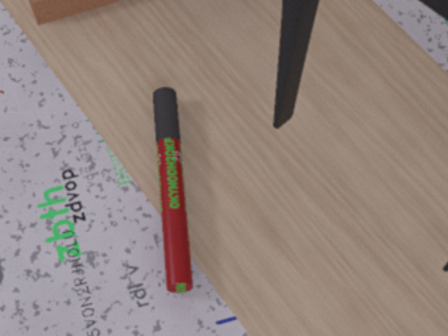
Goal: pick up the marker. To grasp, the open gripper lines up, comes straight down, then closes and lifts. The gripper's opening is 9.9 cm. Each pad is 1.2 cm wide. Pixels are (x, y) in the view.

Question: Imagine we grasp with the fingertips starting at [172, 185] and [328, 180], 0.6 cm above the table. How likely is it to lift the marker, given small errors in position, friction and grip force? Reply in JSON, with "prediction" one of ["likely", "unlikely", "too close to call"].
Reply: {"prediction": "unlikely"}
